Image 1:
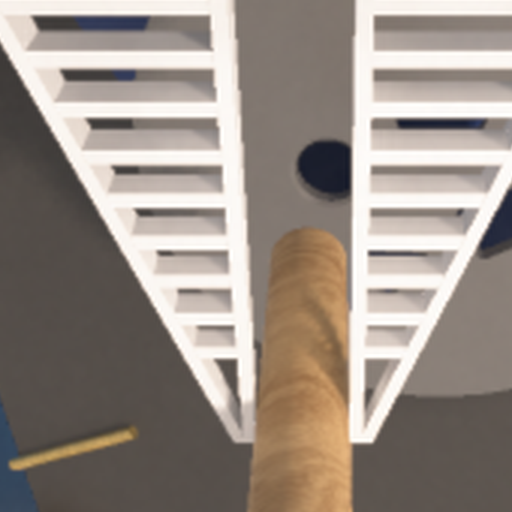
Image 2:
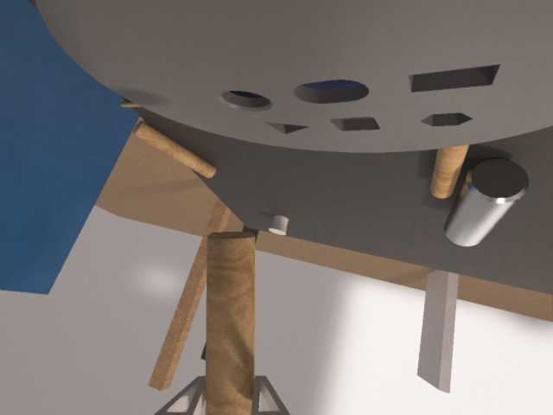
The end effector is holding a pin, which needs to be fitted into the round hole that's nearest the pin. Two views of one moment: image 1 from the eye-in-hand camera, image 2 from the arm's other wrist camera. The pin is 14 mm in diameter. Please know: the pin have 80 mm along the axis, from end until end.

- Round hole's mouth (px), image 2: (245, 102)
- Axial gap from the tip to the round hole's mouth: 40.2 mm

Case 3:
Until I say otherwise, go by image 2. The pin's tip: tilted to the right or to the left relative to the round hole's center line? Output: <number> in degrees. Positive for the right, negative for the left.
-5

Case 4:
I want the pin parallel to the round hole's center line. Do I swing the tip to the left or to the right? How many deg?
Right, 5°

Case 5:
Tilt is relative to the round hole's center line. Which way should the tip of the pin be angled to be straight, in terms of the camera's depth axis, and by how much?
Toward the camera, 3°

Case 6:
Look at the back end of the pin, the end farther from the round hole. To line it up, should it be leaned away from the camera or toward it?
Away
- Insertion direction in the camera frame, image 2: [0.10, -0.99, -0.01]
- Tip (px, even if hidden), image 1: (308, 257)
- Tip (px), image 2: (231, 232)
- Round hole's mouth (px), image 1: (328, 173)
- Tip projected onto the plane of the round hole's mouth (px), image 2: (244, 96)

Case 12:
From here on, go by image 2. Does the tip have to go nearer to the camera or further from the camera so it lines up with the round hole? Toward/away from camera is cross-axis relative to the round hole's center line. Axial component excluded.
Further

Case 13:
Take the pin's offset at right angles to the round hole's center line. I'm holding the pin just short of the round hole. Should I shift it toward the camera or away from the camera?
I should shift it away from the camera.
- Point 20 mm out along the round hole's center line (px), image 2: (239, 166)
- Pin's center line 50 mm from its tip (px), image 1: (302, 437)
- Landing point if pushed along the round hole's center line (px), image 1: (329, 154)
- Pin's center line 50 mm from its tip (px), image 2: (230, 405)
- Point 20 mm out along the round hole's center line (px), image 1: (319, 221)
